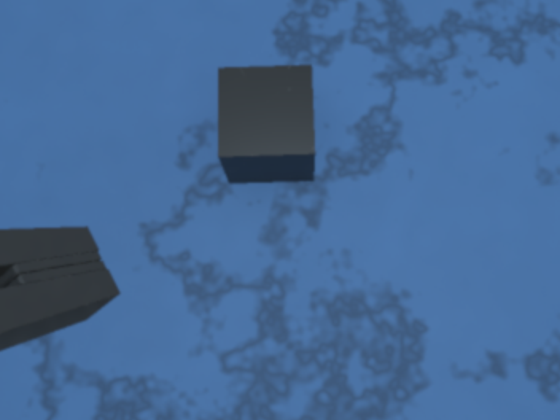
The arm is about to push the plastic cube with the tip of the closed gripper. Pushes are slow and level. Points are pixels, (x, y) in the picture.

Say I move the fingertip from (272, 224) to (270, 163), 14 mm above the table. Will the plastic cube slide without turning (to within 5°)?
Yes.
